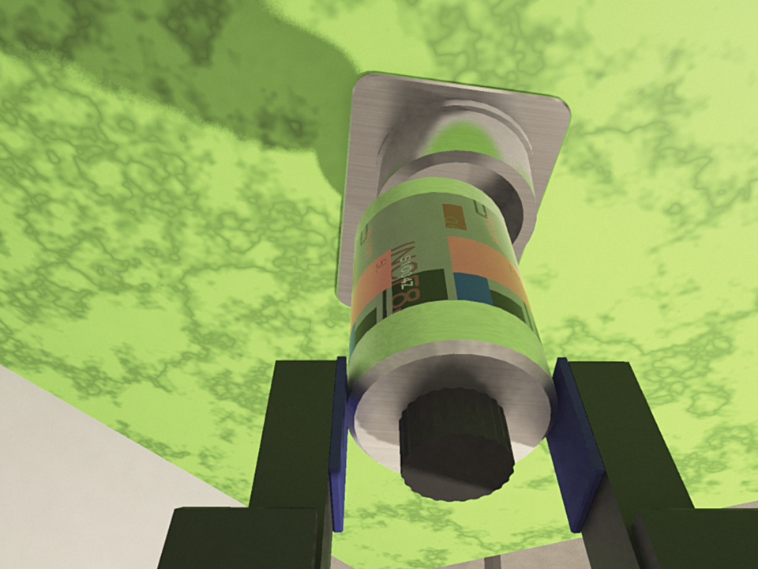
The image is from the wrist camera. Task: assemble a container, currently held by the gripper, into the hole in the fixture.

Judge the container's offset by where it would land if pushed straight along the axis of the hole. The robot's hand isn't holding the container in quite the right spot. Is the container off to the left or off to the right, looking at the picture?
It's off to the left.

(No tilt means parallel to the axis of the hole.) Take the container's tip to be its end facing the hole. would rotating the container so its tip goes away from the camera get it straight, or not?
no

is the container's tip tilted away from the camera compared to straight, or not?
yes

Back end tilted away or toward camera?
toward

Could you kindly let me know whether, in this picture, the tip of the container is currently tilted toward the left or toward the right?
The tip is tilted toward the left.

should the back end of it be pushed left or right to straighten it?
left

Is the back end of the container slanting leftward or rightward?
It slants rightward.

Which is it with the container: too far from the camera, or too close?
Too close to the camera, 16.0 mm.

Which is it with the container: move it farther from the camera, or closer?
Move it farther from the camera, 16.0 mm.

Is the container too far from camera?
No
